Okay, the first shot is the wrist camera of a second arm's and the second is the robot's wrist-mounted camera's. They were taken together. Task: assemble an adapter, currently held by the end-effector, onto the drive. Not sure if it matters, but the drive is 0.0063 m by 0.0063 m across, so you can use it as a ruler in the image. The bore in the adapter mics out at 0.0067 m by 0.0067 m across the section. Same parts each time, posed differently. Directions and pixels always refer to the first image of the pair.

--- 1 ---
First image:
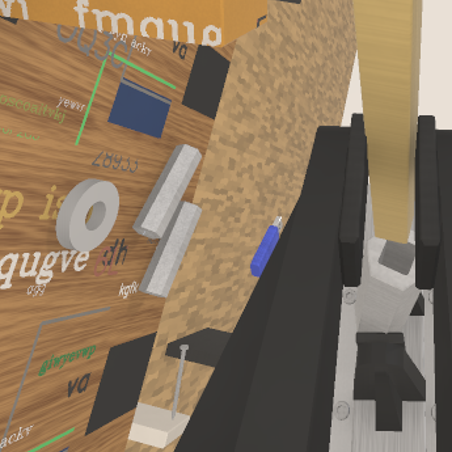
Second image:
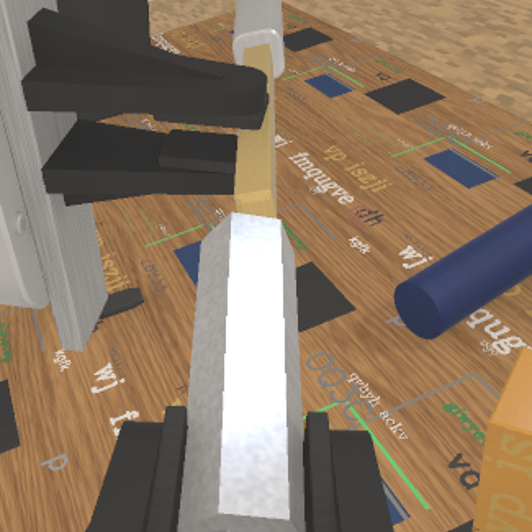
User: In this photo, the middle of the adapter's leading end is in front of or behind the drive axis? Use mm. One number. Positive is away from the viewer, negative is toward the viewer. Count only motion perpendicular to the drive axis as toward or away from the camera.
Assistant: -1
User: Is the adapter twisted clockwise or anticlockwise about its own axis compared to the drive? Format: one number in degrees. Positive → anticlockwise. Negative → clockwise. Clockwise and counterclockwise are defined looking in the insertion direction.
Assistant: 8
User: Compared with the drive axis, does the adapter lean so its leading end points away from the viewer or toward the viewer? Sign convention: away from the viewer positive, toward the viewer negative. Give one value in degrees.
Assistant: -1

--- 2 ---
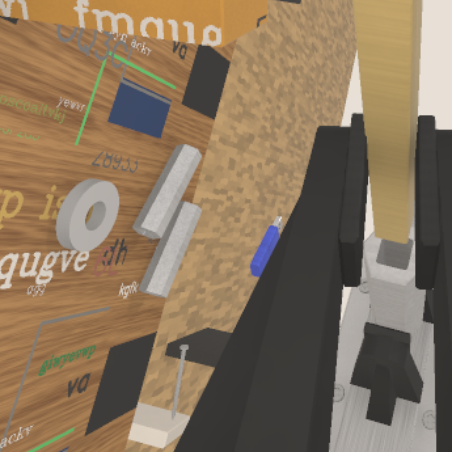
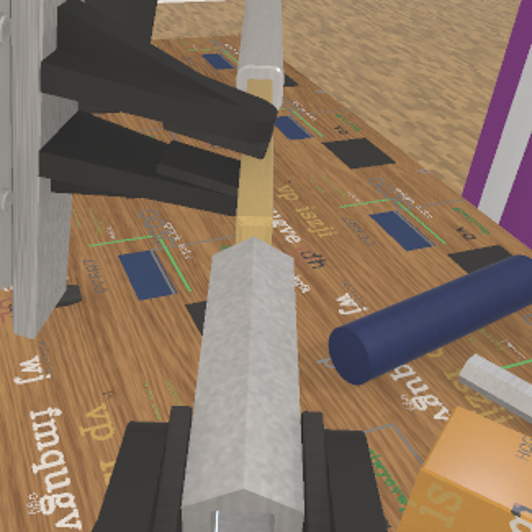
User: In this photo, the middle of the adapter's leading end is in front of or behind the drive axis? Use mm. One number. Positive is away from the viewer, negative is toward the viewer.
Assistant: 0
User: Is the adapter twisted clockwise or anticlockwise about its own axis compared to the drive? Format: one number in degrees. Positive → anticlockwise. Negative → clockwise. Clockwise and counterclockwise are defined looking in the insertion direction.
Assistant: 0
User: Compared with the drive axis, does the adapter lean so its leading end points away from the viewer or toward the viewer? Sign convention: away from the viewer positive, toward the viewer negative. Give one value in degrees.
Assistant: 0

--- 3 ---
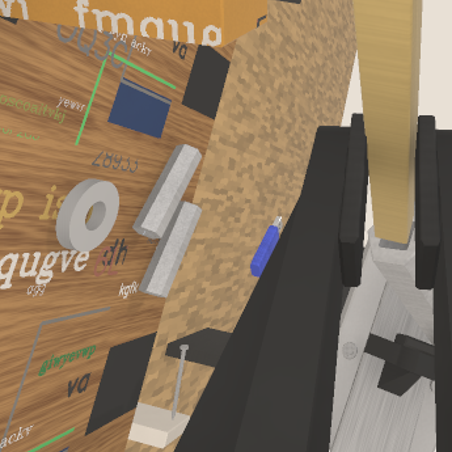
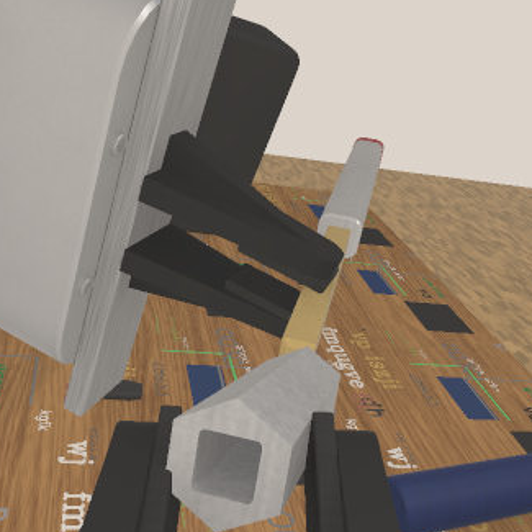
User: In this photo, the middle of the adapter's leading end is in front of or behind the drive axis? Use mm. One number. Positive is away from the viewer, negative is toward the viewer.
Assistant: 3
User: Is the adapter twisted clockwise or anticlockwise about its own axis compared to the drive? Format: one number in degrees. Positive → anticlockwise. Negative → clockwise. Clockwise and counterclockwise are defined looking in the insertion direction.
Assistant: 4
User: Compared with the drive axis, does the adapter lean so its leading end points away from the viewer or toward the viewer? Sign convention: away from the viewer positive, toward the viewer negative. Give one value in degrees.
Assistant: 10
